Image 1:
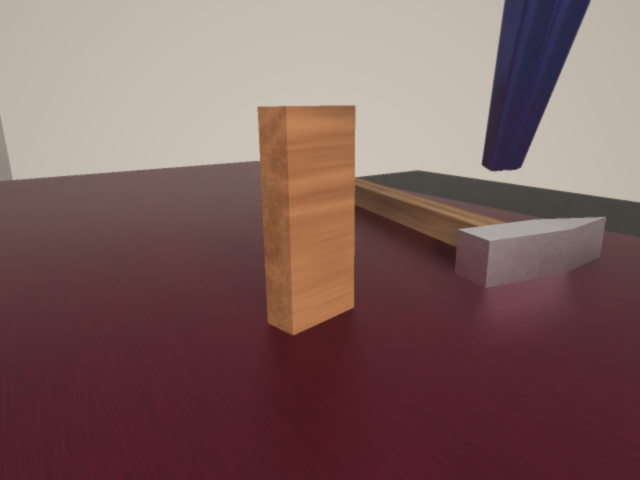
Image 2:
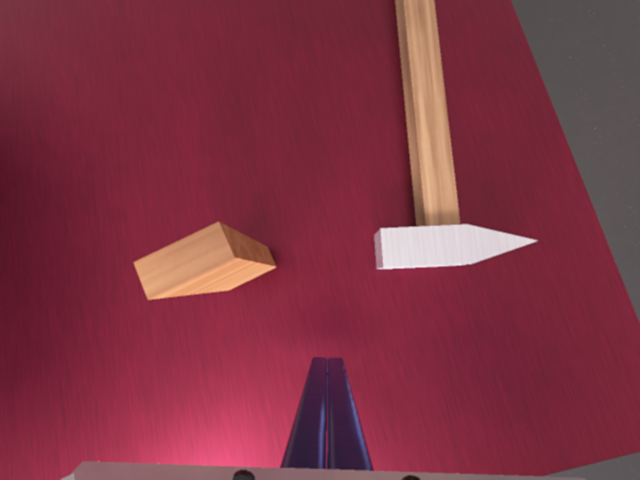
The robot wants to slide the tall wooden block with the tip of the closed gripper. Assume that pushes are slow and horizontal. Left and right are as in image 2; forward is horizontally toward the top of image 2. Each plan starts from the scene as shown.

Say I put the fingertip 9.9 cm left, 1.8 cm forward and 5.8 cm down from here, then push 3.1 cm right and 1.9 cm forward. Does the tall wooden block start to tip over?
No

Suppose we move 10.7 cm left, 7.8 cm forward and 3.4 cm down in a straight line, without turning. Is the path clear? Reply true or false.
false

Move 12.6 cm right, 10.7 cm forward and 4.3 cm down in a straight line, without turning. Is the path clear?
Yes.

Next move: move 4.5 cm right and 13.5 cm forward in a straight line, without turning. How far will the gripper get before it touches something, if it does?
All the way
